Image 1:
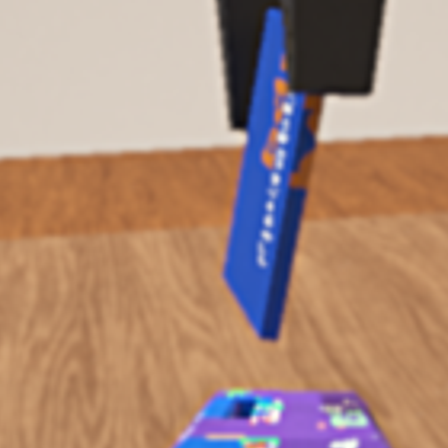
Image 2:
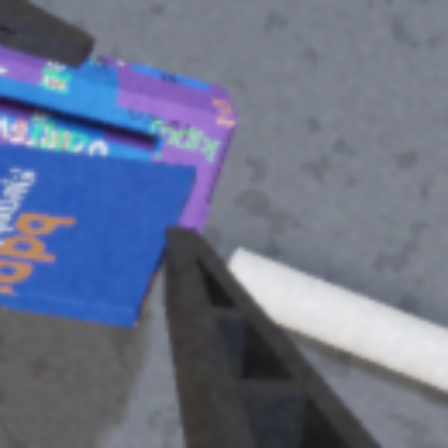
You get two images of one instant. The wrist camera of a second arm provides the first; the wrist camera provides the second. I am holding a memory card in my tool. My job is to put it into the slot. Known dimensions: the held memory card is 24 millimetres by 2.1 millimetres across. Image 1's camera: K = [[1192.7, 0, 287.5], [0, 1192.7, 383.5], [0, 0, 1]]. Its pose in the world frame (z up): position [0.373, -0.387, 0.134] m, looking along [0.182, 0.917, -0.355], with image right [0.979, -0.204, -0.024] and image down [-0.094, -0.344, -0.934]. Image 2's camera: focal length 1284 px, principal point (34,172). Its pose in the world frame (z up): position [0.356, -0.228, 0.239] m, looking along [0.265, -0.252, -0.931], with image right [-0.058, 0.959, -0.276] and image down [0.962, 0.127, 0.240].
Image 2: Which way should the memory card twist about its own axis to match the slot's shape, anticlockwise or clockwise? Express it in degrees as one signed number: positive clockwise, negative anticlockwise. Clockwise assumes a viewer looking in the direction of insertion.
14.3
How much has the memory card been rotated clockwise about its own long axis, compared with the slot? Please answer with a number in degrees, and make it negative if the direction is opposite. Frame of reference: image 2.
-14.3
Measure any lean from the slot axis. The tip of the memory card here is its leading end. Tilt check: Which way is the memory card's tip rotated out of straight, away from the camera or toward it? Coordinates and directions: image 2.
The tip is rotated 5.5° toward the camera.
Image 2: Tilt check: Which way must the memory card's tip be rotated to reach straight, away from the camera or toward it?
The tip must be rotated 5.5° away from the camera.
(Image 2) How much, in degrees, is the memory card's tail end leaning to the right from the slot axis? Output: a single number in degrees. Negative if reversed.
-16.2
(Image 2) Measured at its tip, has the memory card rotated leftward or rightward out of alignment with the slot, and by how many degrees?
Rightward, 16.2°
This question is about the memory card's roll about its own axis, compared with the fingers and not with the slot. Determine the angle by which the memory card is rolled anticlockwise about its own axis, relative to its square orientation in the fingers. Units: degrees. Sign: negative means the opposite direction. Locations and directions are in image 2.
0.9
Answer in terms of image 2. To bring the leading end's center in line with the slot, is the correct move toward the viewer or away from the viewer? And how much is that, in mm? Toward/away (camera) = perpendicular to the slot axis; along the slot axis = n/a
1 mm toward
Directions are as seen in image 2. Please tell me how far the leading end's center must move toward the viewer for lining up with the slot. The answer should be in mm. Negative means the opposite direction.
1
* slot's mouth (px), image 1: (243,406)
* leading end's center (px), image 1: (248,307)
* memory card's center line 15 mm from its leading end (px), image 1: (271,177)
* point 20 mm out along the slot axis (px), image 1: (244,225)
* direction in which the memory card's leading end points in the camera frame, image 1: [-0.18, 0.93, 0.32]
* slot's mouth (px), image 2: (66,122)
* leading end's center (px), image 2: (97,161)
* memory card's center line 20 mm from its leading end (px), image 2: (50,242)
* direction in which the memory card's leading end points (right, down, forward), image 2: [0.29, -0.44, 0.85]
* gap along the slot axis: 11 mm
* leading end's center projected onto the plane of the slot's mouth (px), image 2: (94,132)
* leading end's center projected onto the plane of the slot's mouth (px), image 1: (247,403)
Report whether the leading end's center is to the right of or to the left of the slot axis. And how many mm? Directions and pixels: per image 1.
0 mm
